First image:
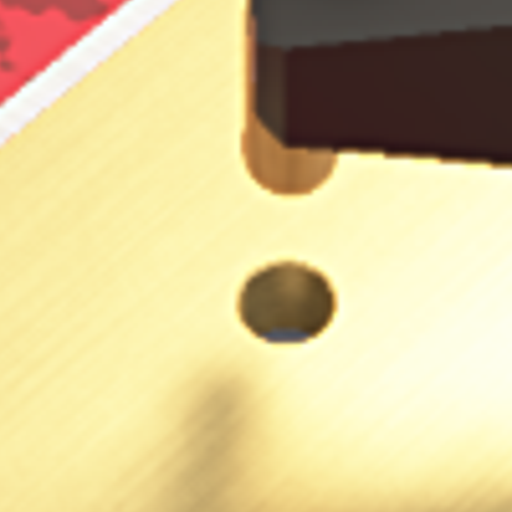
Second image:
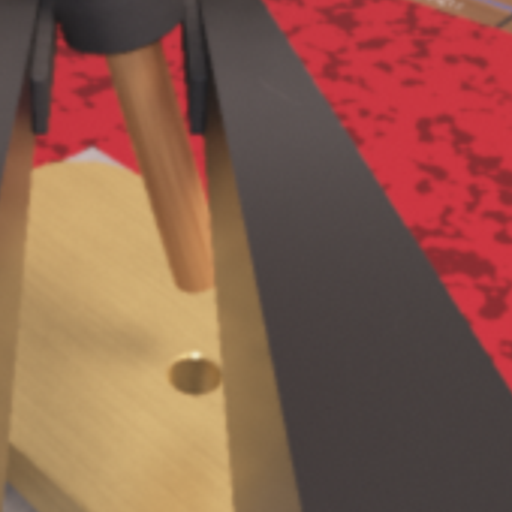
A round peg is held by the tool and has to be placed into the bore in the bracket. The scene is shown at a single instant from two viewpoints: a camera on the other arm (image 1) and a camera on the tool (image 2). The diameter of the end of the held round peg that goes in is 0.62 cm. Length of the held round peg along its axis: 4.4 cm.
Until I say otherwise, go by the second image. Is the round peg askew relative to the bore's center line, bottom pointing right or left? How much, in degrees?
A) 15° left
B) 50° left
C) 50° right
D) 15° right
D
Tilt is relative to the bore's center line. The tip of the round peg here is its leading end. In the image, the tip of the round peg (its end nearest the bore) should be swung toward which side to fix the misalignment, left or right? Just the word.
left
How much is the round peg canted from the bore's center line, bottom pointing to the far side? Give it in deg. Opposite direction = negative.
1
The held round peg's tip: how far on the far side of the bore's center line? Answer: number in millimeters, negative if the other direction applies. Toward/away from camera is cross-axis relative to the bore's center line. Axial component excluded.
0
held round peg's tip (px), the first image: (290, 150)
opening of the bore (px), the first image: (286, 302)
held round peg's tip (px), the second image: (199, 275)
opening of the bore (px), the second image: (194, 374)
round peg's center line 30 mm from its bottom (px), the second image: (136, 59)
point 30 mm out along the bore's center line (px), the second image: (203, 173)
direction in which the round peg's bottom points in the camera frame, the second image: [0.24, 0.86, 0.46]
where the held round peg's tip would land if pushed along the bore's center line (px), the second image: (195, 374)
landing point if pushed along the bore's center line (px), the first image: (288, 301)
